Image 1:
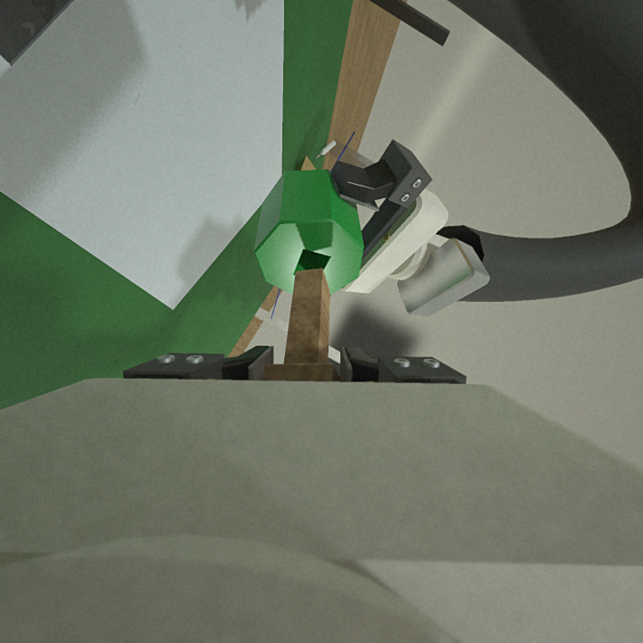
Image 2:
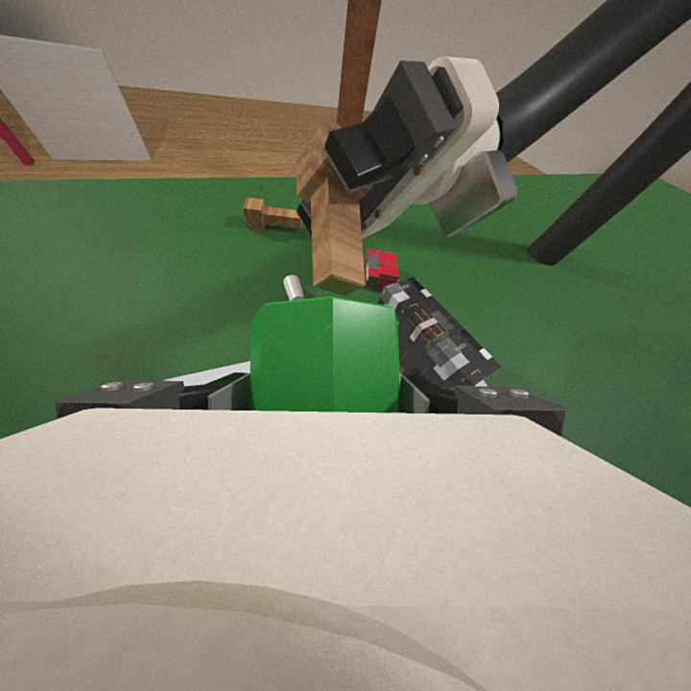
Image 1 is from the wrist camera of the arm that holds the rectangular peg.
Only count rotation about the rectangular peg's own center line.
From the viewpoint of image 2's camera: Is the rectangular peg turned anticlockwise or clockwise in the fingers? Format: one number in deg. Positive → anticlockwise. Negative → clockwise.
-13

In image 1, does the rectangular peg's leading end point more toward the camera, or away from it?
away

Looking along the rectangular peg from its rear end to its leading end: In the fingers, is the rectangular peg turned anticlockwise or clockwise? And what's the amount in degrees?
anticlockwise, 13 deg
